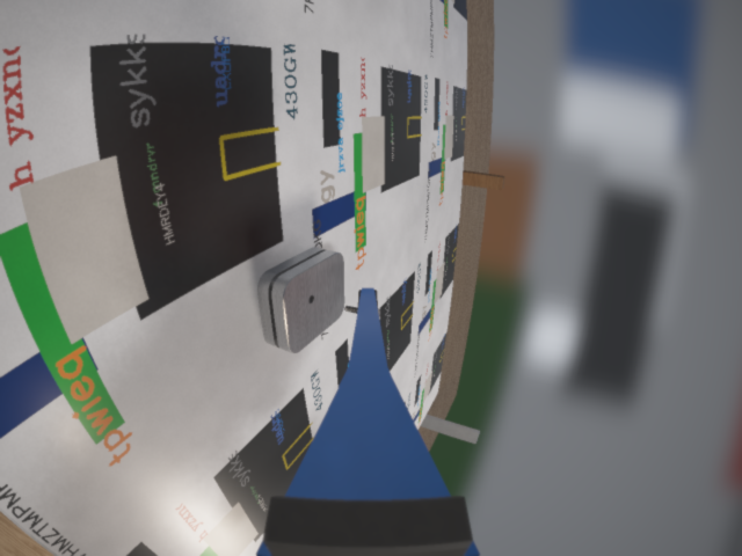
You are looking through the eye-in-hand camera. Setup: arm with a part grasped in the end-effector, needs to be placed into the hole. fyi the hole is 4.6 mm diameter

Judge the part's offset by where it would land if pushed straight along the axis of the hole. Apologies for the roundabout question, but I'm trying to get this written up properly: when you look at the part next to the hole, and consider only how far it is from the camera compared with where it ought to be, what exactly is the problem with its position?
It's too close to the camera
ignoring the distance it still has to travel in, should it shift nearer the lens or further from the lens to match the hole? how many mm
further from the lens, 6 mm
